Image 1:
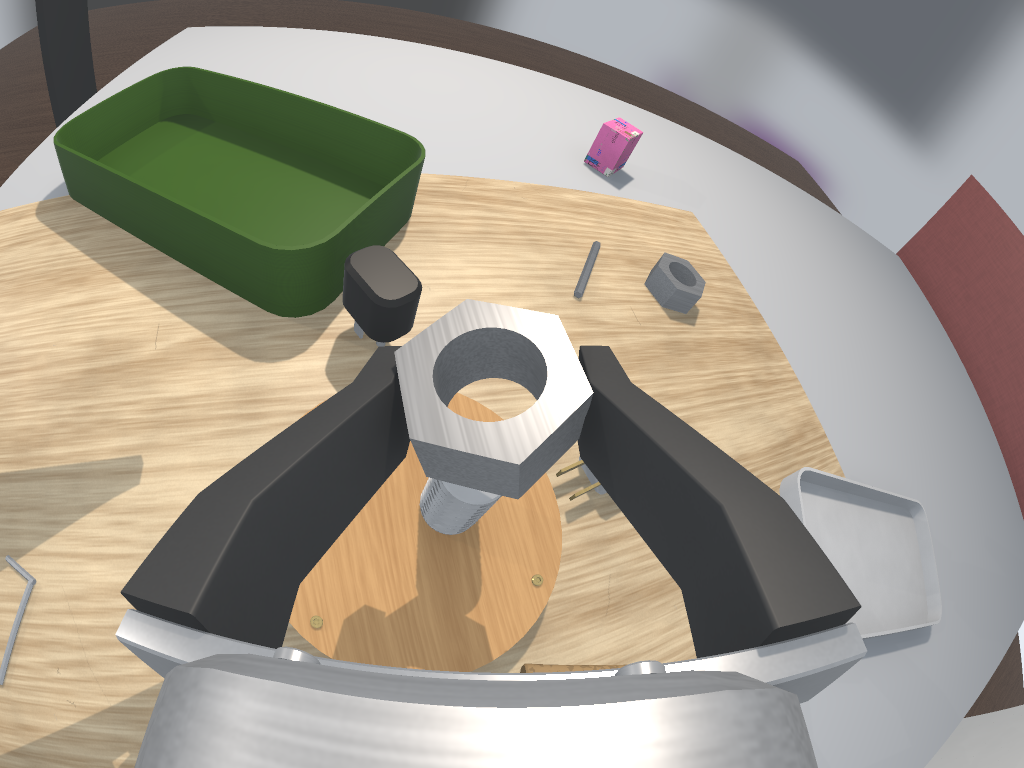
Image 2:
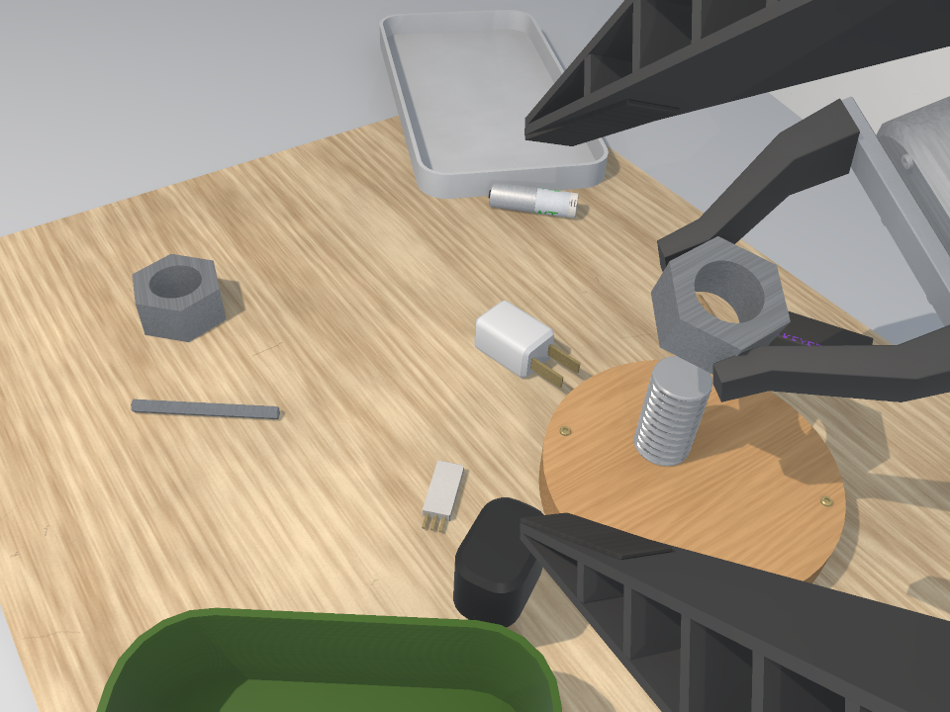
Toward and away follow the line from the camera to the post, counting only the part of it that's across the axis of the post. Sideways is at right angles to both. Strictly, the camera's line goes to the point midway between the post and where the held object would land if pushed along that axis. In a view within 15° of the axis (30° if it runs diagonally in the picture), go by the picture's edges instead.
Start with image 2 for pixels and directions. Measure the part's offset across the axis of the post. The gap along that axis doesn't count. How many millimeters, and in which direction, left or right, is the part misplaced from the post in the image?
2.2 mm, right
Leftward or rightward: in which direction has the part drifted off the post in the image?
Rightward
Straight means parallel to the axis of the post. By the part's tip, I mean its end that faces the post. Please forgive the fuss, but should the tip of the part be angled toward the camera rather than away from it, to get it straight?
Yes
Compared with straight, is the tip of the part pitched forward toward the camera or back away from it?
The tip is pitched back away from the camera.
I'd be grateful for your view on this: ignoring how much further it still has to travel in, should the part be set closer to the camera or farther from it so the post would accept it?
farther
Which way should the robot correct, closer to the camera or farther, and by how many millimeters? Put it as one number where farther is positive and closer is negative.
+3.2 mm
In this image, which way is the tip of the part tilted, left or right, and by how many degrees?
Left, 11 degrees
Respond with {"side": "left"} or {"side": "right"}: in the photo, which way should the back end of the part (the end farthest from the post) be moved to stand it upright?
{"side": "left"}
